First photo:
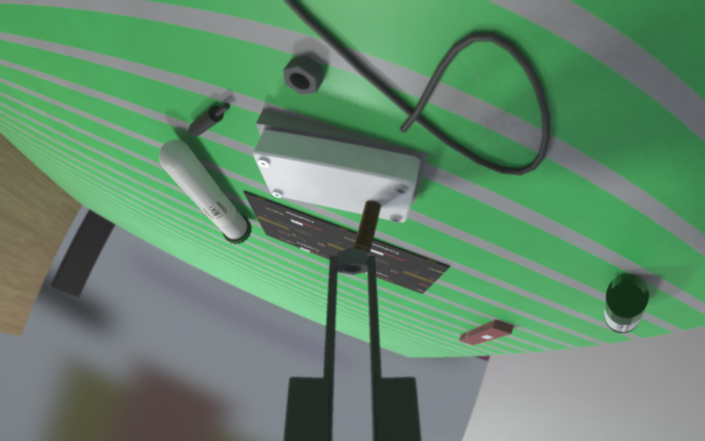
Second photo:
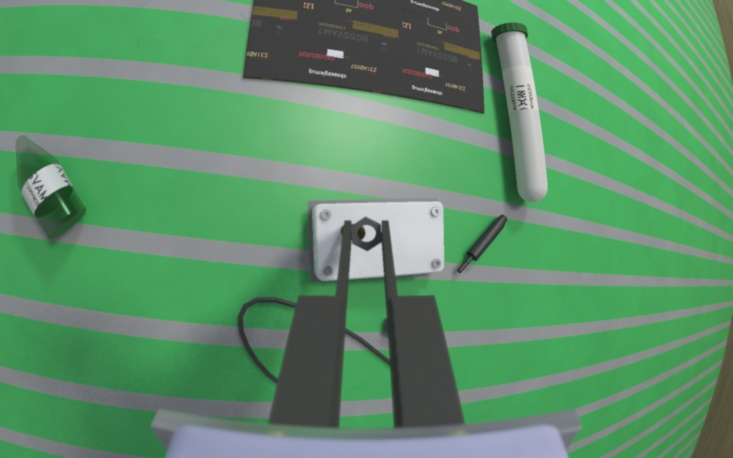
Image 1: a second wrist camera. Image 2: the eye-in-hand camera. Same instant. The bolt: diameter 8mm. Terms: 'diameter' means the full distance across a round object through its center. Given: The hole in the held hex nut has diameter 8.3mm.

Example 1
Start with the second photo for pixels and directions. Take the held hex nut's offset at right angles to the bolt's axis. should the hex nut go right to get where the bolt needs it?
no
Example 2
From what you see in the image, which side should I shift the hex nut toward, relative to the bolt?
The left
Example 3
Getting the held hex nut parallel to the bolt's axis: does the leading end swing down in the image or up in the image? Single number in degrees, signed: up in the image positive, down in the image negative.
-5
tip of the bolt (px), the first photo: (361, 249)
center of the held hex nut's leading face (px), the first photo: (352, 254)
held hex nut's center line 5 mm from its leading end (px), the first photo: (352, 265)
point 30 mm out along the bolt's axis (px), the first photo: (344, 316)
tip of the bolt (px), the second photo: (357, 232)
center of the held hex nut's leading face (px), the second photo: (366, 232)
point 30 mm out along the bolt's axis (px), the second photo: (375, 236)
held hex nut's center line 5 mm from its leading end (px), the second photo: (366, 234)
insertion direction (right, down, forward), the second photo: [-0.24, -0.04, 0.97]
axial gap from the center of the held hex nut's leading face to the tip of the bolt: 3.0 mm
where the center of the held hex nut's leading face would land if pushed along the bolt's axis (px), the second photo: (364, 232)
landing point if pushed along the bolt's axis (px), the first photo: (354, 248)
